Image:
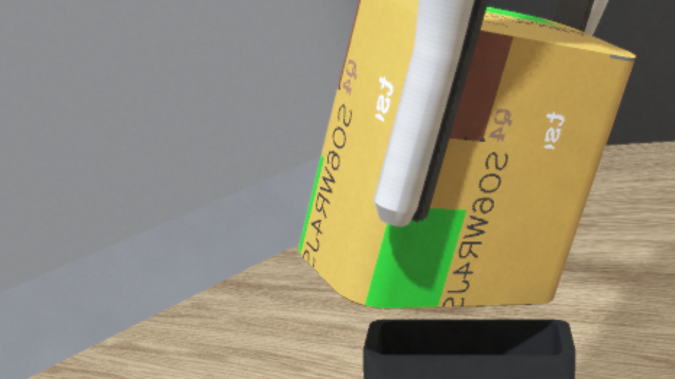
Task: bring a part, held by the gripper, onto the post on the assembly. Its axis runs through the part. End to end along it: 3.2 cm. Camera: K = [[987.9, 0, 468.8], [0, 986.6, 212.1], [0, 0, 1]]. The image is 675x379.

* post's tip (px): (469,337)
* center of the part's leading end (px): (430,273)
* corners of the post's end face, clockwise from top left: (370,319), (568,319), (577,357), (360,357)
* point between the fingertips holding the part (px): (472,189)
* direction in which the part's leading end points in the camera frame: [-0.27, 0.91, 0.31]
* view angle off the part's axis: 68 deg
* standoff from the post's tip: 8.0 mm
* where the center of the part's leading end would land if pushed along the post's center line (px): (431,333)

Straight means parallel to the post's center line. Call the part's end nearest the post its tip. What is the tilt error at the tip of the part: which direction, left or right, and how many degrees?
Left, 16°

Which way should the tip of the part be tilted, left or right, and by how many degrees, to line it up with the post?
Right, 16 degrees

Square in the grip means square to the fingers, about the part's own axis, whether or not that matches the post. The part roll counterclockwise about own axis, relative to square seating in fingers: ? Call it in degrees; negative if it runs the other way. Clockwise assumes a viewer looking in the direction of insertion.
-30

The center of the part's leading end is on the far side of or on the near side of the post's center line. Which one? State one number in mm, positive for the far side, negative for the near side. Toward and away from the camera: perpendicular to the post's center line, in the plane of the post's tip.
1.4

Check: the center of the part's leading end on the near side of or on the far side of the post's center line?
far side

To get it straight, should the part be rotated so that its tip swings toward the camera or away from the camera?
Toward the camera

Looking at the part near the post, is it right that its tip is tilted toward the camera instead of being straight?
No

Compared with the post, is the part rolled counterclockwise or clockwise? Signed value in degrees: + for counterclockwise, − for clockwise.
35

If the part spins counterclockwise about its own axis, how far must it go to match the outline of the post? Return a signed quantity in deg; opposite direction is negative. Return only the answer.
-35
